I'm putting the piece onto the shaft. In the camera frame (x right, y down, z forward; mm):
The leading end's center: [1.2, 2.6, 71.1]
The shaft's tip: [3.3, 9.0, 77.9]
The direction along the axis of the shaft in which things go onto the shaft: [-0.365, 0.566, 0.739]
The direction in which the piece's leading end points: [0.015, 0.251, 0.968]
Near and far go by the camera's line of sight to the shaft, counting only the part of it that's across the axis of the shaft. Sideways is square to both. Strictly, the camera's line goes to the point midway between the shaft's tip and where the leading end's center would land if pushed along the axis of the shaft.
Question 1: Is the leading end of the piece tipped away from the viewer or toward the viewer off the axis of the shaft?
away
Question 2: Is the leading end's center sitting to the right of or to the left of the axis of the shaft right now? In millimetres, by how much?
5.1 mm left
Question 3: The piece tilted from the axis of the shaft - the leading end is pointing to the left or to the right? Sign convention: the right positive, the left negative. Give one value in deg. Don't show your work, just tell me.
+5
